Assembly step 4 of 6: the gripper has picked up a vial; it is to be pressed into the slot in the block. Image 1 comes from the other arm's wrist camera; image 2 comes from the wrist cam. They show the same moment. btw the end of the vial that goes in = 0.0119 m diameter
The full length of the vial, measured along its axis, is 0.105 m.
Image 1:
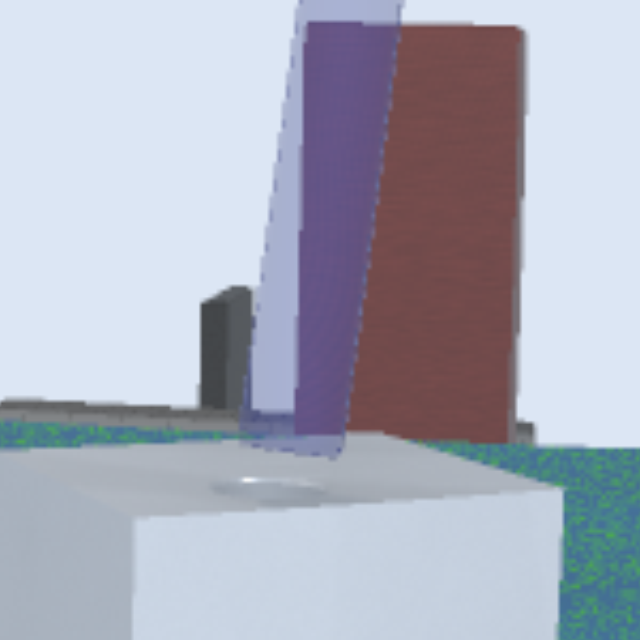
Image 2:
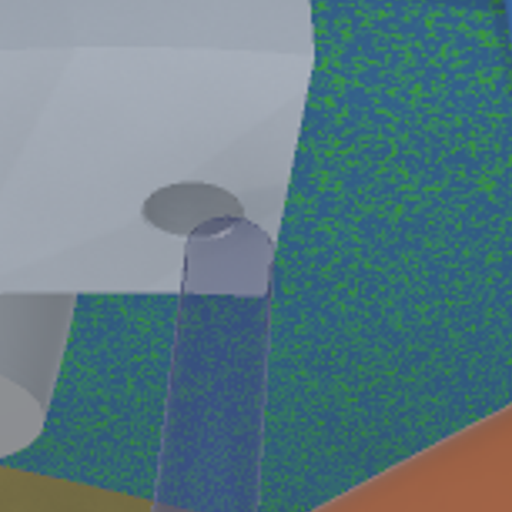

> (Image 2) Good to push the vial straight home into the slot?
No. Tilt the vial's rear end 4° right and 10° to the far side, pivoting on its leading end. Move the vial 5 mm left. Then push it straight in.

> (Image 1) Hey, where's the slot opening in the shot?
(269, 488)

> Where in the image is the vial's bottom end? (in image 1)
(288, 451)

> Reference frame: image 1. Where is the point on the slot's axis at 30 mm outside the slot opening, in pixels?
(276, 226)

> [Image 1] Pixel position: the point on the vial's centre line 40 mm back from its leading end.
(337, 99)

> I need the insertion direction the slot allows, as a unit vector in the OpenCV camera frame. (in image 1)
[-0.02, 1.00, 0.01]

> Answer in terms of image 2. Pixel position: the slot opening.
(192, 213)

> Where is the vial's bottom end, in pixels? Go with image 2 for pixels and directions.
(230, 244)

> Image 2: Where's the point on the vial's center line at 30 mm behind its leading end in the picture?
(214, 419)

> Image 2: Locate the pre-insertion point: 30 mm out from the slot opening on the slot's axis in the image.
(189, 401)

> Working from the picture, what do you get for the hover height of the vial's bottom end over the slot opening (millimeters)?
5 mm

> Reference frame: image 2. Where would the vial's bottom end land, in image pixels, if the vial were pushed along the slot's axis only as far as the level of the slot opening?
(230, 215)

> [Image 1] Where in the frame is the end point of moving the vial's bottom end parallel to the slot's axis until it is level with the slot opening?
(287, 496)

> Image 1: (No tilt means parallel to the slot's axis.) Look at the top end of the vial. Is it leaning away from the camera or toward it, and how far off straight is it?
Away from the camera, 8 degrees
